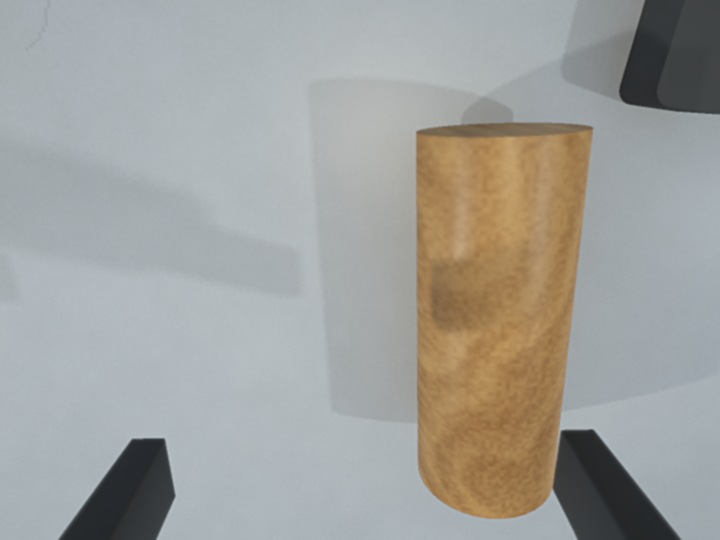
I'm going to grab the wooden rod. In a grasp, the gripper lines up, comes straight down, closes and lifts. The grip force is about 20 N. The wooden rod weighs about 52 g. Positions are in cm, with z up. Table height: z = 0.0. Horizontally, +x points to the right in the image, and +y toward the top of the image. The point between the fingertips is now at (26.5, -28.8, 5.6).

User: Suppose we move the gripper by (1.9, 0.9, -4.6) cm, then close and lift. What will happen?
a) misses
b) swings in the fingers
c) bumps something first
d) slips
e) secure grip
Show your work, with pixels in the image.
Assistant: Open fingertips: (303, 309) and (566, 304)
Their height above the table: 1.1 cm
Way in: clear.
The fingers overlap it by 2.5 cm from their tips.
Width at the pads: 3.5 cm
Once gripped, the pads press on it head-on.
Weight: about 52 g
Center of mass: (491, 318), 0.0 cm horizontally from the middle of where it's gripped
The pads can hold that.
Answer: e
